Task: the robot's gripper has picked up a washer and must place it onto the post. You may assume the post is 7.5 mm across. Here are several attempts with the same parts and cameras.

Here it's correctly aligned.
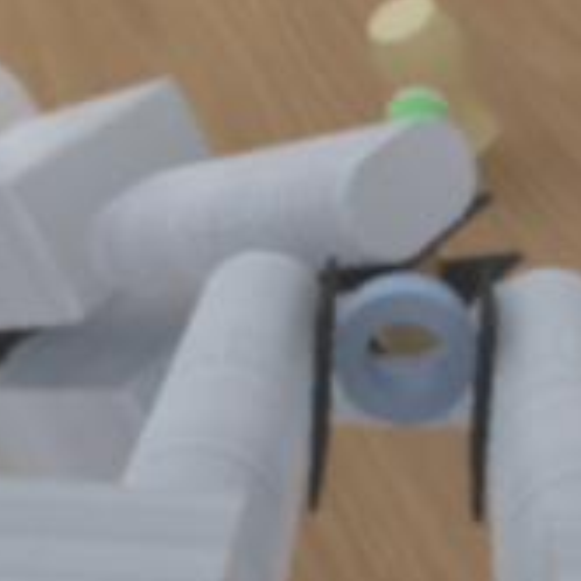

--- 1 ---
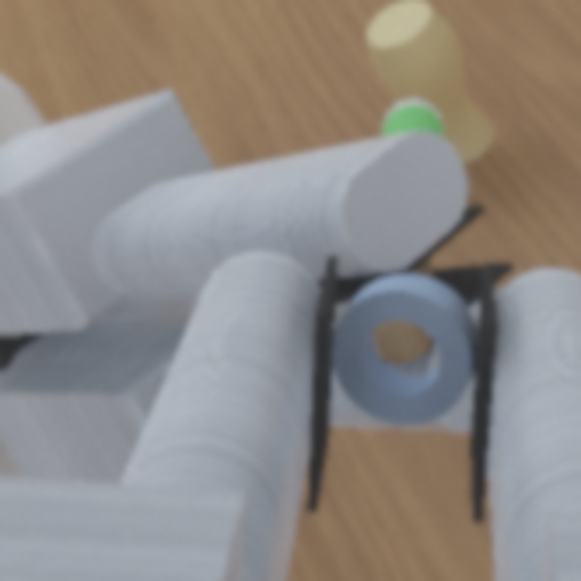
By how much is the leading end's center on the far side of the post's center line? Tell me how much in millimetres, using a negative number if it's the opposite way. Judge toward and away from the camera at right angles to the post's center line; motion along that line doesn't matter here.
-3.3
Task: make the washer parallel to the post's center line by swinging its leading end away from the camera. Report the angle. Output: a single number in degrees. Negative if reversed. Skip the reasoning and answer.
0
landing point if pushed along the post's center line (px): (412, 313)

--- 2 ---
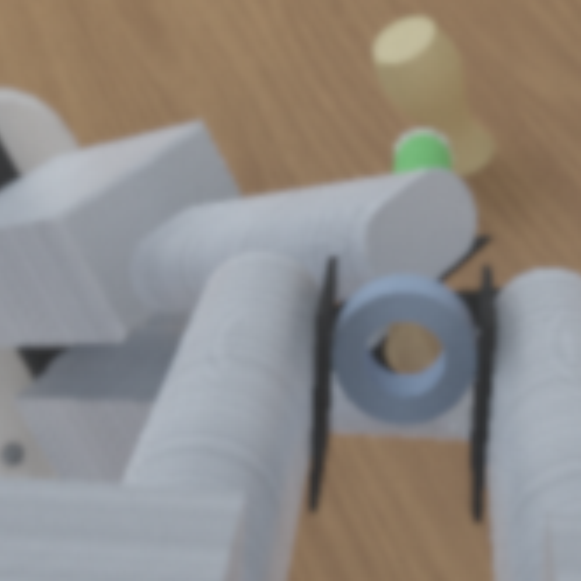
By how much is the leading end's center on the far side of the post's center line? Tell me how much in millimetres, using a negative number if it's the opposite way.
-13.4
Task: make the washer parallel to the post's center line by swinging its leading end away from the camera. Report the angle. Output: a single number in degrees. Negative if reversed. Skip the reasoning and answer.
0
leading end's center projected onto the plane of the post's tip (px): (410, 259)

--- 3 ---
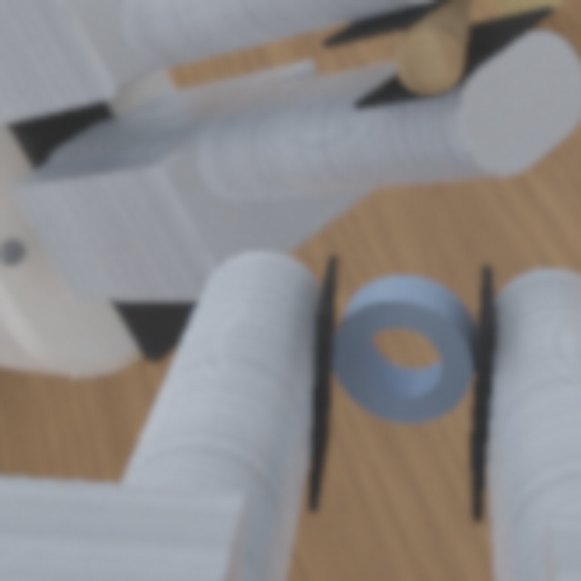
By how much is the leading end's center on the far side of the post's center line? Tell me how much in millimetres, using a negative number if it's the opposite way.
28.3
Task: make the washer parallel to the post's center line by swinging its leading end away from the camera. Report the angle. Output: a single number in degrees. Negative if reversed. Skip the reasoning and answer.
7
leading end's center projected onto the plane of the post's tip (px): (415, 304)

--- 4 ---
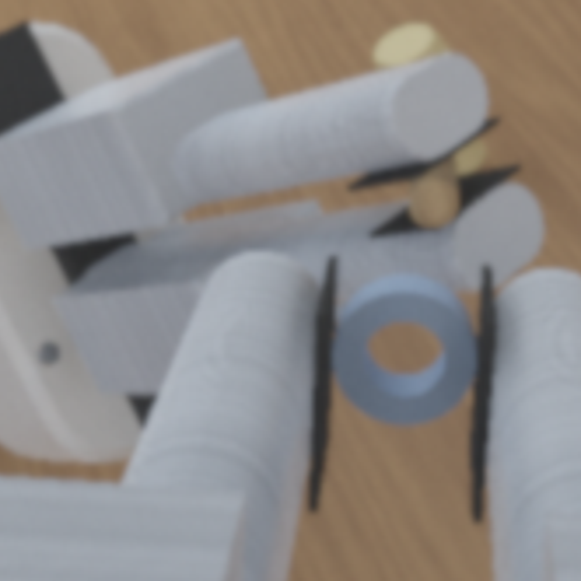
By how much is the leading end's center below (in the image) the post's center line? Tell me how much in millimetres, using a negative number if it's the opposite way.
-0.7
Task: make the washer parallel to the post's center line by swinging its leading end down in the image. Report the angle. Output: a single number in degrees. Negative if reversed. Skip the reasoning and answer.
3
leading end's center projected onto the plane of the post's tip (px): (412, 202)

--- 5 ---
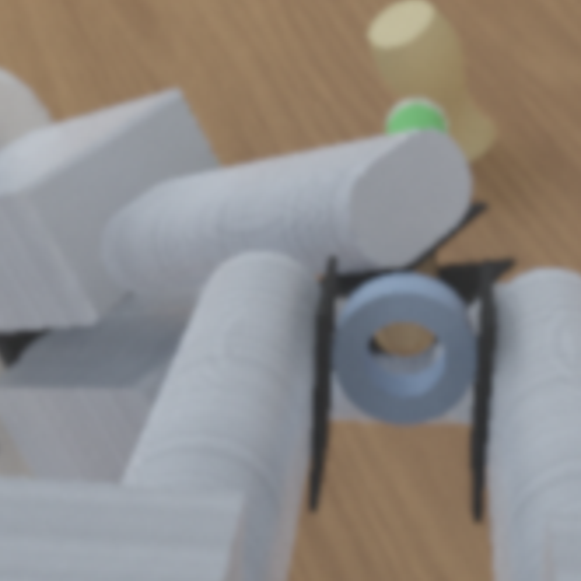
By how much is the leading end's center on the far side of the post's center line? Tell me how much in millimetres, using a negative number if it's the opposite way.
-4.0
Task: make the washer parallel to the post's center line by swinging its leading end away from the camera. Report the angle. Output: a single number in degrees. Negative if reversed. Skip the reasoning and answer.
0
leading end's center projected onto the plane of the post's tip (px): (407, 302)

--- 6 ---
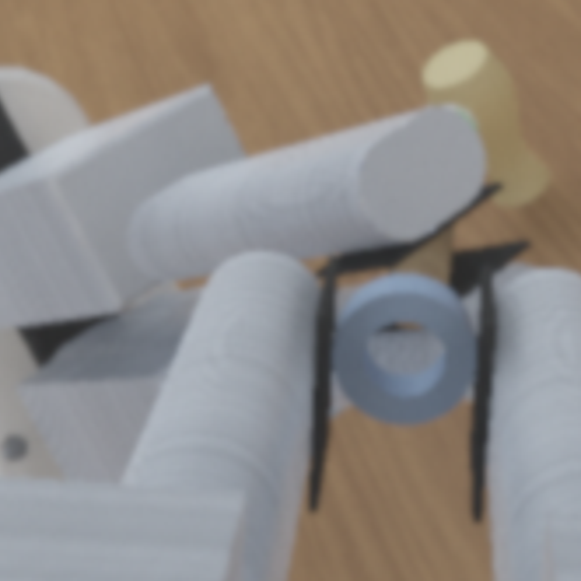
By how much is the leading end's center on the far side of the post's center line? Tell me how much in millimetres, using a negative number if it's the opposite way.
-0.1
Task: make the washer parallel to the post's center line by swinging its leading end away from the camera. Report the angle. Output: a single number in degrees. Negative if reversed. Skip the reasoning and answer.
2
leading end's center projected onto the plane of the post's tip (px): (413, 303)

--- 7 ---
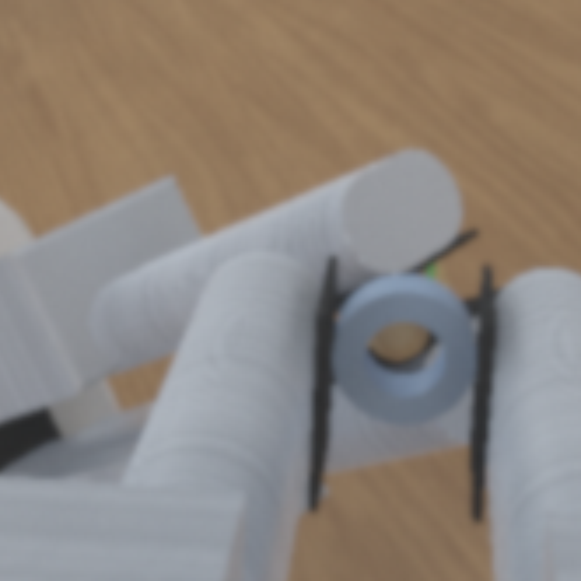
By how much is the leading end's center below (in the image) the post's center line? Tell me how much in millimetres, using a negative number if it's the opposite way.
-1.0
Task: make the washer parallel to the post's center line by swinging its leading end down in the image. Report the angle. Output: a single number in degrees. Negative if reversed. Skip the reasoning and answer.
13
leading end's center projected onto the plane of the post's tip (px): (405, 322)
